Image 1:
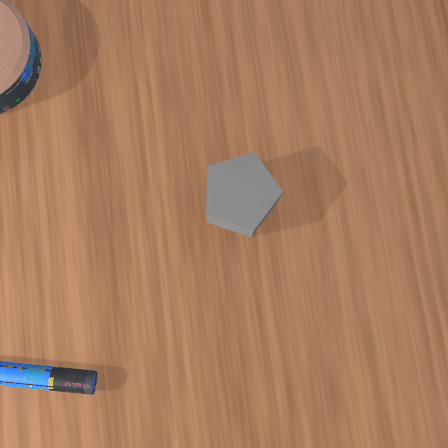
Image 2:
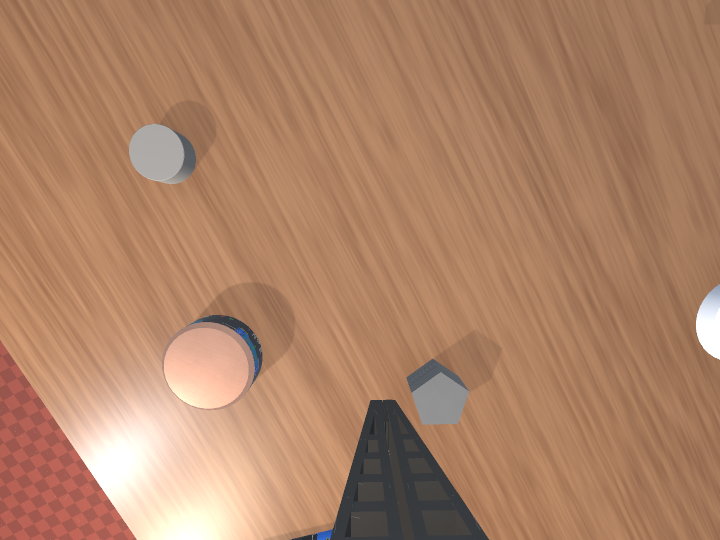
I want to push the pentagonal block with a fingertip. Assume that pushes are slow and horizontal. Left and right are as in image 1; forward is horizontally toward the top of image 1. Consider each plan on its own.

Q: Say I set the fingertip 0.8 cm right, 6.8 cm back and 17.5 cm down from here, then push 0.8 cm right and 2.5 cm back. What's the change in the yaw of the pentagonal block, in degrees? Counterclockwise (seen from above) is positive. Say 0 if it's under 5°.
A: 19

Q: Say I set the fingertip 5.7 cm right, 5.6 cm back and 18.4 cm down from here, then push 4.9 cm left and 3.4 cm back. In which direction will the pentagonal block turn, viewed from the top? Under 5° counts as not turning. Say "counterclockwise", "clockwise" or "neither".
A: counterclockwise

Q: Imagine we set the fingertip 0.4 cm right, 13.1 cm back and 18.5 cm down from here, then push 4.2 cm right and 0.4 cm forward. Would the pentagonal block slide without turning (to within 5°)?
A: No.
